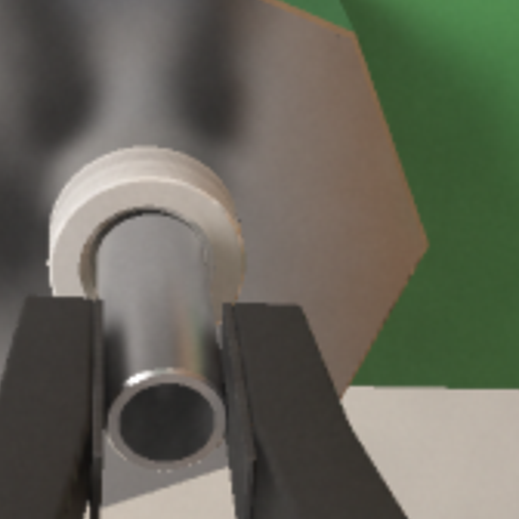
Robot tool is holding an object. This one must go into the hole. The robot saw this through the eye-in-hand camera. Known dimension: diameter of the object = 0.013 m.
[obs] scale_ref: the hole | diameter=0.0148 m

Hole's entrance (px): (147, 267)
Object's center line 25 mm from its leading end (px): (165, 404)
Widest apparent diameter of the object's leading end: 108 px
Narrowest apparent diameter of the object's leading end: 91 px
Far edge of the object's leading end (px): (154, 306)
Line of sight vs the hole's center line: 31 degrees
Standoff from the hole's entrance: 0.40 cm
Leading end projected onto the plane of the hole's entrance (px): (149, 243)
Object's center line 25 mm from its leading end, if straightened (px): (162, 386)
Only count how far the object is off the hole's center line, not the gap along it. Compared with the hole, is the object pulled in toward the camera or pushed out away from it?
Pulled in
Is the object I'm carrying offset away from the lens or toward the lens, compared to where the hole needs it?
It's offset toward the lens.
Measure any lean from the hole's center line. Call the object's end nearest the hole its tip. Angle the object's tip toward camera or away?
away
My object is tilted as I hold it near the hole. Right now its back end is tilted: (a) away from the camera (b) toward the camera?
a
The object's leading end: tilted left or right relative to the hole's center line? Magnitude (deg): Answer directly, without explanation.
0 degrees
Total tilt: 5 degrees
